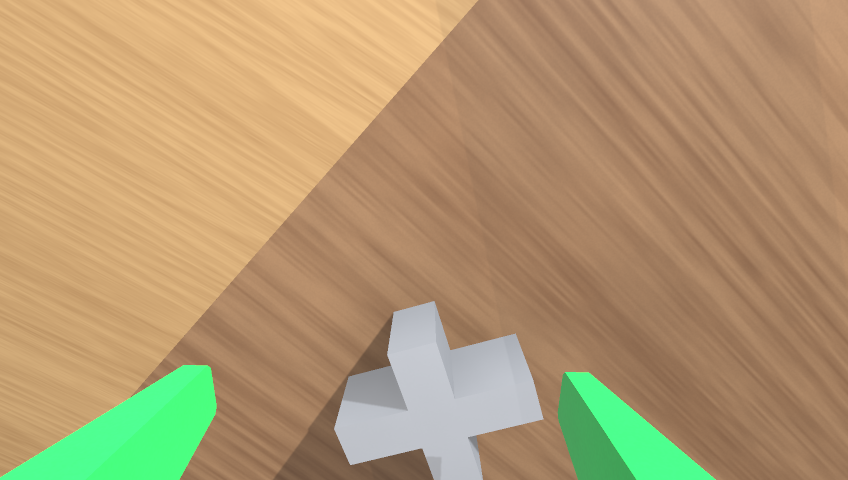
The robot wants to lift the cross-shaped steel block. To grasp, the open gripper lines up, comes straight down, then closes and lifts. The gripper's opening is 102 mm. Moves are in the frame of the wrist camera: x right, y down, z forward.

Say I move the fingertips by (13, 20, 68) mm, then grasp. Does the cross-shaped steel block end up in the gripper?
Yes.

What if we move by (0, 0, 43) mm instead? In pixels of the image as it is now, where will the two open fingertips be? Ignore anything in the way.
(266, 350) and (526, 355)

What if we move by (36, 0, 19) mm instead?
(348, 368) and (651, 374)

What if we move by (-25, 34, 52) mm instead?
(214, 425) and (460, 430)

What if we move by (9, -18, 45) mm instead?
(291, 302) and (548, 307)

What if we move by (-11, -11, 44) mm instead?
(239, 322) and (497, 327)

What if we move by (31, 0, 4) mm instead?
(322, 382) and (657, 388)

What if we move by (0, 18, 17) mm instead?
(237, 425) and (544, 430)
